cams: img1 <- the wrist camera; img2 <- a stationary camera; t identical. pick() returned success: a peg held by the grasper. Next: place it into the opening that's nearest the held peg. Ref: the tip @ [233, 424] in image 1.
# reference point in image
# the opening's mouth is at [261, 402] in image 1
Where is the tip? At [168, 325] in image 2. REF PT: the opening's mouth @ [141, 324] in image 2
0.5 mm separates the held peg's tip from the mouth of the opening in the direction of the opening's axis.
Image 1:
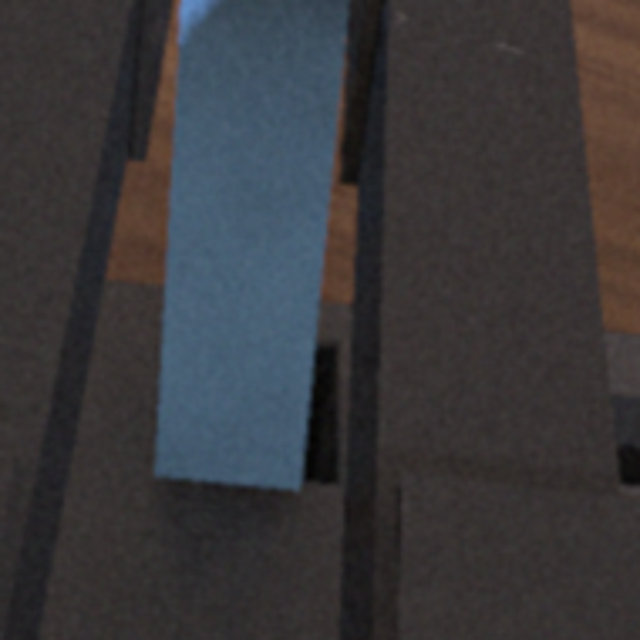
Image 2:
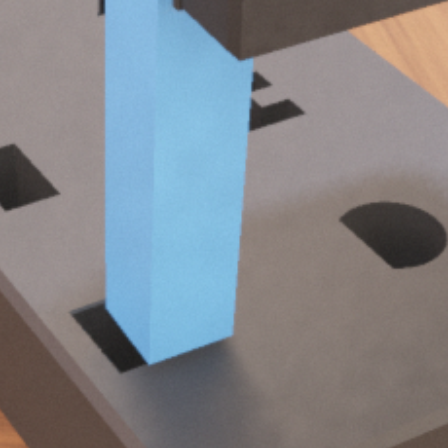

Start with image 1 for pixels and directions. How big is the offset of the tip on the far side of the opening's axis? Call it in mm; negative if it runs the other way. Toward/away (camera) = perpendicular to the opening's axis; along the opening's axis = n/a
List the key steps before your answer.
Image 1: tip at [233, 424], opening at [261, 402]
Image 2: tip at [168, 325], opening at [141, 324]
Let g be the gap along the axis, d the offset away from image 1's camera, and s the offset to the right in image 1
s ≈ -2.3 mm
In image 1 it looks -2.2 mm out along the axis: 0.61 g + 0.79 d + 0.01 s = -2.2
In image 2 it looks -0.1 mm out along the axis: 0.77 g - 0.27 d + 0.58 s = -0.1
Solving: g = 0.5 mm, d = -3.1 mm
=> -3.1
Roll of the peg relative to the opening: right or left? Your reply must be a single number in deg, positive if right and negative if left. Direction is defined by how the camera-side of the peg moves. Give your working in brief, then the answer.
Across its tip, its midline runs from [173, 418] to [294, 430]
Matched to the opening, that would run from [172, 420] to [294, 428]
So it's rolled about 2° left
=> -2
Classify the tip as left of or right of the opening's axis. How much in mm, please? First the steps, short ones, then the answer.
Tip at [233, 424], opening at [261, 402]
Gap along the axis ≈ 0.5 mm
Pushed straight in, it lands at [233, 427]
Its miss has a component of 24.5 px left
Scale that way ≈ 10.47 px/mm
Offset = 24.5 / 10.47 = 2.3 mm
=> Left, 2.3 mm
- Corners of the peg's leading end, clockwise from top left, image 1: [180, 365], [298, 376], [290, 486], [165, 474]
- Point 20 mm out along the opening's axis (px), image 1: [285, 255]
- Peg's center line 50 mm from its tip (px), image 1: [266, 14]
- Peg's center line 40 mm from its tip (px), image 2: [176, 87]
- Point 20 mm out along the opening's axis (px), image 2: [141, 210]
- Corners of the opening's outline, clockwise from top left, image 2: [71, 312], [160, 281], [212, 337], [121, 371]
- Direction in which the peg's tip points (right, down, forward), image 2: [-0.01, 0.69, 0.72]
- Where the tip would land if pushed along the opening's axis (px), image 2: [168, 328]
